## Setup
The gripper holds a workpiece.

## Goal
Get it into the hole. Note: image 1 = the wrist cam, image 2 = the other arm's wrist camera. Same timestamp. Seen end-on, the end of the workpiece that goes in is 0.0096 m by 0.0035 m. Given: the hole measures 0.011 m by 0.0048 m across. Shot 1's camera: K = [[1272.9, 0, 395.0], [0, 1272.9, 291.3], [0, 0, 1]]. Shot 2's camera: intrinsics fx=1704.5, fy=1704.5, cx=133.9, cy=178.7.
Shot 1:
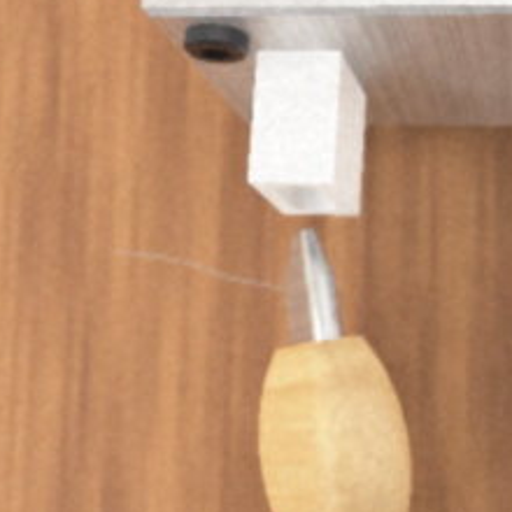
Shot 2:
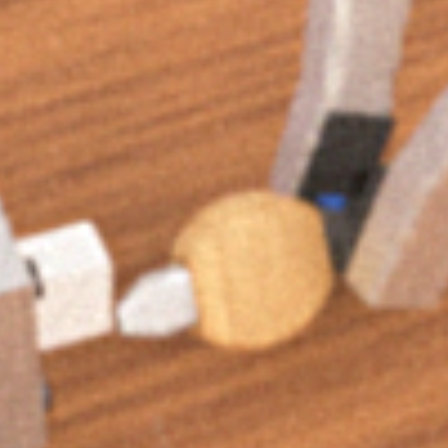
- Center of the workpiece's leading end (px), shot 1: (303, 232)
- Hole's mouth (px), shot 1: (306, 199)
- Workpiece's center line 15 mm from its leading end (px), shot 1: (320, 372)
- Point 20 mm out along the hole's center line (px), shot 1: (294, 399)
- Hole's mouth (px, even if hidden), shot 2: (100, 276)
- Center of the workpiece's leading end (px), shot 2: (117, 321)
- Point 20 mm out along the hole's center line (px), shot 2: (229, 239)
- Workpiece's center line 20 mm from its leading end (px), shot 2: (232, 277)
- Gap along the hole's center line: 2 mm
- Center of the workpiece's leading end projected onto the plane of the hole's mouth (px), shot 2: (106, 324)
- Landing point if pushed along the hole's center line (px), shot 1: (304, 216)
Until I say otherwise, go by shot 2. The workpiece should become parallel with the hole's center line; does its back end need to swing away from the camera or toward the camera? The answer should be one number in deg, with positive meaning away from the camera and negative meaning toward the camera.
-10
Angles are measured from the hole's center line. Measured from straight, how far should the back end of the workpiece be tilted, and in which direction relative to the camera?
10°, toward the camera
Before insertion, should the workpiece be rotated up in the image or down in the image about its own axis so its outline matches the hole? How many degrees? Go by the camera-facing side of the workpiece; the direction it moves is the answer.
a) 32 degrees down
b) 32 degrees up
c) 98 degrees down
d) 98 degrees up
a
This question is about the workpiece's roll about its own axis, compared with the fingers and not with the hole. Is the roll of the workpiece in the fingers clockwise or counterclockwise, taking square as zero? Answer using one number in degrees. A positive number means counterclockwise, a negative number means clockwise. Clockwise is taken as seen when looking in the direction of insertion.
-22
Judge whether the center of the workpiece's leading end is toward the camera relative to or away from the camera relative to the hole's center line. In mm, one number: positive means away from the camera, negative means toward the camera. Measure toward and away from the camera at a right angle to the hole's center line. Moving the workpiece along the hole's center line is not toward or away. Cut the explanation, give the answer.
5
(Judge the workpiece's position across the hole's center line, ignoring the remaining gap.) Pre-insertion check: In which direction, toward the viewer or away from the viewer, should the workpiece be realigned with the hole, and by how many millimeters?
Toward the viewer, 5 mm
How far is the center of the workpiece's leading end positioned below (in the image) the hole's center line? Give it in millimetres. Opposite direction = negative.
7
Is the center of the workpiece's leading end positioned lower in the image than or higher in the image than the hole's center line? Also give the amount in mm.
7 mm lower
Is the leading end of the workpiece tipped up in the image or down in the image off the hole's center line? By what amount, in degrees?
4 degrees down
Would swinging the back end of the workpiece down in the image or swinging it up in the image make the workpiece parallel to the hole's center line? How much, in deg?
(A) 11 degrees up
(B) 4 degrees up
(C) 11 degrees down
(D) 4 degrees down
D
